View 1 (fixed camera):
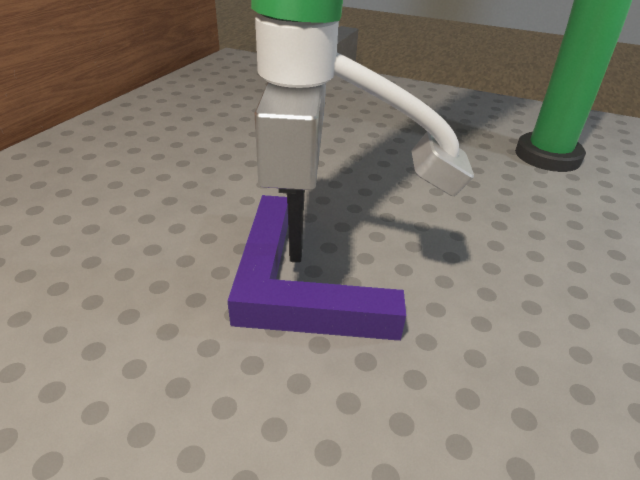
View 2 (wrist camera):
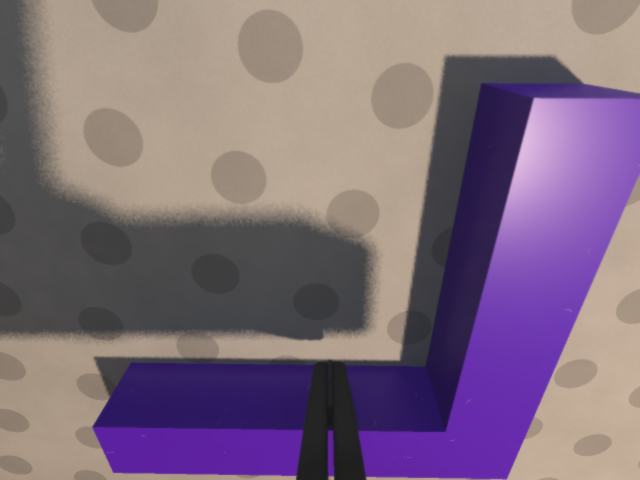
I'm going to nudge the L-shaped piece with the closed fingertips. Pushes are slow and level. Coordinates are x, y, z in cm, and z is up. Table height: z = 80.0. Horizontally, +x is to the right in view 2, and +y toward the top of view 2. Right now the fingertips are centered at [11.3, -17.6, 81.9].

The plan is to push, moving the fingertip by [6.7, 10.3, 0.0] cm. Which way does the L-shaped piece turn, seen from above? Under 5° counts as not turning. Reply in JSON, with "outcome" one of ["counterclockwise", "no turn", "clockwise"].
{"outcome": "clockwise"}
